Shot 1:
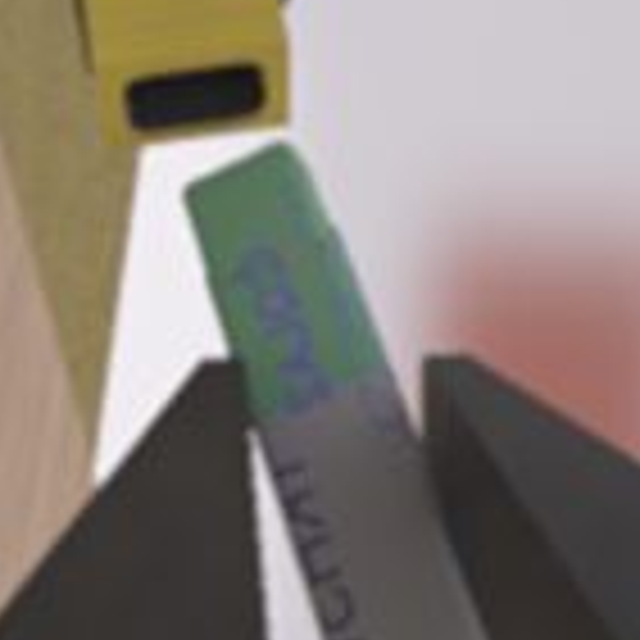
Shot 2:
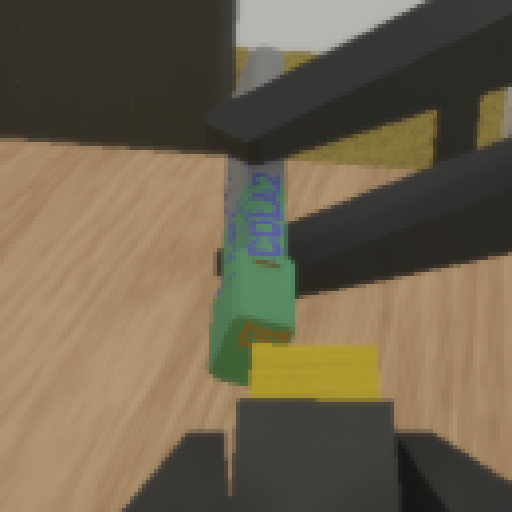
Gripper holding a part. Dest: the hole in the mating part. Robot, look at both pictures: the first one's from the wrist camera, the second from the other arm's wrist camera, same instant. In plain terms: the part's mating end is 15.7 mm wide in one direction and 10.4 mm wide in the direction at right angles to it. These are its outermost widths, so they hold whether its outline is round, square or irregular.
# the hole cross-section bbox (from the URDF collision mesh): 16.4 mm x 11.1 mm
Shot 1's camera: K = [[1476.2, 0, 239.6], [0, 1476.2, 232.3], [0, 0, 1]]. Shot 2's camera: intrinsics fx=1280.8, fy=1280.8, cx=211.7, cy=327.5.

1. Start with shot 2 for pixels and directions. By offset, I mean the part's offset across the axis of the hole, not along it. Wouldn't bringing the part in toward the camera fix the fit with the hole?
No
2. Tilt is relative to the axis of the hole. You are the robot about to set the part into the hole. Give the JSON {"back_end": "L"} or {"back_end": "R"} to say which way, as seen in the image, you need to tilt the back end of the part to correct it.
{"back_end": "R"}
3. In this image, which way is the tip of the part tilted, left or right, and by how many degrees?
Right, 2 degrees
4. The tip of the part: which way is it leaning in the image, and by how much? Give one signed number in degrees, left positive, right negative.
-2°
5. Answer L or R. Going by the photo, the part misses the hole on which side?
L
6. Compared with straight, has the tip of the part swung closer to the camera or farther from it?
farther
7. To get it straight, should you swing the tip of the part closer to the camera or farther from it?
closer
